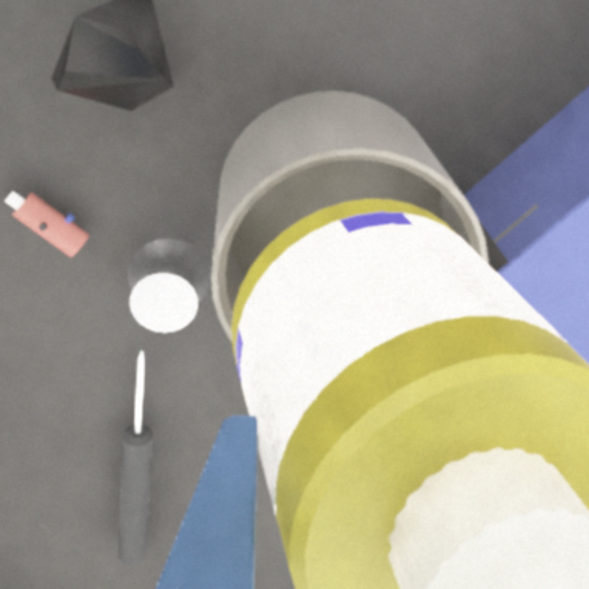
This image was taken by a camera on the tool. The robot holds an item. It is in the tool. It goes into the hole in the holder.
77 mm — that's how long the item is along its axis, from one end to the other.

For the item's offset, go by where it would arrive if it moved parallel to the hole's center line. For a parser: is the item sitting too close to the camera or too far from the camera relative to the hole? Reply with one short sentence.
It is too far from the camera.
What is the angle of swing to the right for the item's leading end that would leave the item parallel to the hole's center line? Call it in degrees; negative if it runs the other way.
10
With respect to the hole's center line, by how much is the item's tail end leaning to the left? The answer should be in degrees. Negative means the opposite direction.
-10
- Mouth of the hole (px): [350, 279]
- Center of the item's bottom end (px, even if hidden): [355, 312]
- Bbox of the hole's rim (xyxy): [225, 162, 473, 383]
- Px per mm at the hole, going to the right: 3.9
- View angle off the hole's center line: 31 degrees
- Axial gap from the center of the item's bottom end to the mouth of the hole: 8 mm
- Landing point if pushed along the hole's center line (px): [351, 295]
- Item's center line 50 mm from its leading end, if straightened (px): [396, 467]
